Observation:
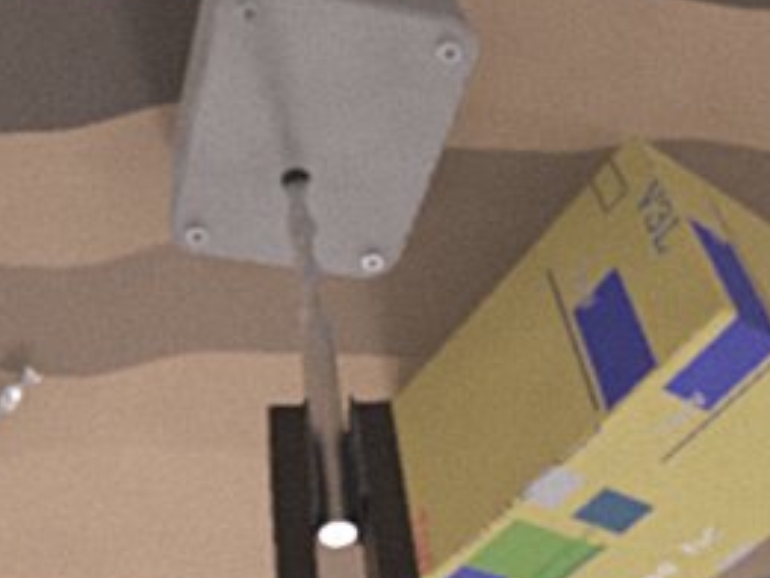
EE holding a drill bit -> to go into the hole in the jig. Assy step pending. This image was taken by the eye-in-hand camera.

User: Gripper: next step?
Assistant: It's lined up and straight, so push it straight in.

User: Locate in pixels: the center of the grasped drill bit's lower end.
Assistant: (297, 186)

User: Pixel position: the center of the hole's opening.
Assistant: (296, 180)

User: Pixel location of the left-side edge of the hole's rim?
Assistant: (280, 182)

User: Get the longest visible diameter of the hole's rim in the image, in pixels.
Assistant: 31 px

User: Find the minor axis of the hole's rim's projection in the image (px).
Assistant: 25 px

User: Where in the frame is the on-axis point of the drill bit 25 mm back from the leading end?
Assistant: (308, 276)

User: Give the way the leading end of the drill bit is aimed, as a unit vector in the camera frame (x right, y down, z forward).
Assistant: [-0.01, -0.74, 0.67]

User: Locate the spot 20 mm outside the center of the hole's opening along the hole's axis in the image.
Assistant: (304, 250)

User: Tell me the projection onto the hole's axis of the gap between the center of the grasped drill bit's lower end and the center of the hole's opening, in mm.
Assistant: 2 mm

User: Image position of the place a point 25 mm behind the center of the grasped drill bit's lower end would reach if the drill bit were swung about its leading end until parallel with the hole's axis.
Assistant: (308, 276)

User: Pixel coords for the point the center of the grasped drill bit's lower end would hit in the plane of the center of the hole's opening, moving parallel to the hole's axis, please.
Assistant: (296, 180)

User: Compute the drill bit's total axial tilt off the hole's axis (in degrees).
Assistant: 0°

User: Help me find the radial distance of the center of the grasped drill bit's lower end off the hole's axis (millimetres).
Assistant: 0 mm
